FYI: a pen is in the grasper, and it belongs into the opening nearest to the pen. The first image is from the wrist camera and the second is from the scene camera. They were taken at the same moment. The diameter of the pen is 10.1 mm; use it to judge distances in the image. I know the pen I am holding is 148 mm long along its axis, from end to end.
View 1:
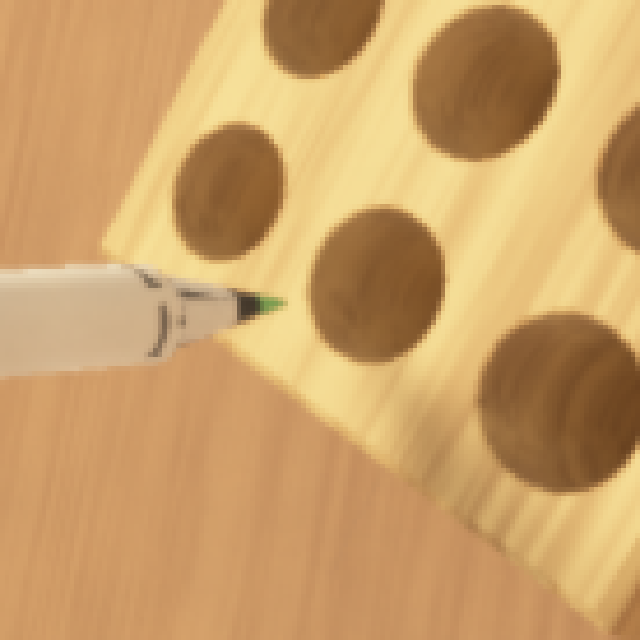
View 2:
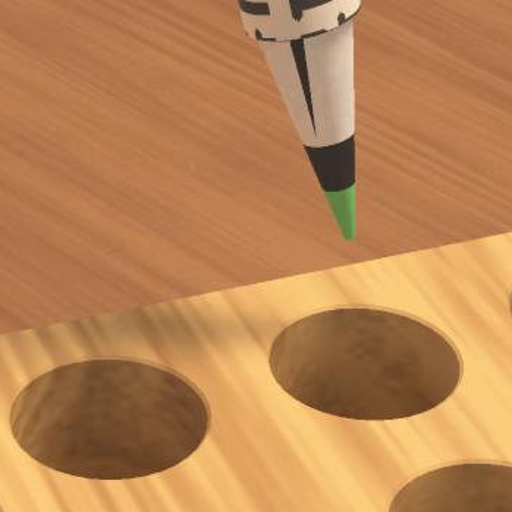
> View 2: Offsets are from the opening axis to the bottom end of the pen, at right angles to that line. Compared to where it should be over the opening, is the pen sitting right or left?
left
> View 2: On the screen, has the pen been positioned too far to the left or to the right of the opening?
It has been positioned too far to the left.
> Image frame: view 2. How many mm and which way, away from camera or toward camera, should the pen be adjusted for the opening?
4.7 mm toward the camera.
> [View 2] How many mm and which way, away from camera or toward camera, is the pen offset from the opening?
4.7 mm away from the camera.
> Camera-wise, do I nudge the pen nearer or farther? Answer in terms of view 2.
nearer
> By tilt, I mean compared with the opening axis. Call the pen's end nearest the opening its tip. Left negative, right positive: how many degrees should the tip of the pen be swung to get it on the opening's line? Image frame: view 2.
-15.9°
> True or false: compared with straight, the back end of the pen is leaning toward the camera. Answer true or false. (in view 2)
false
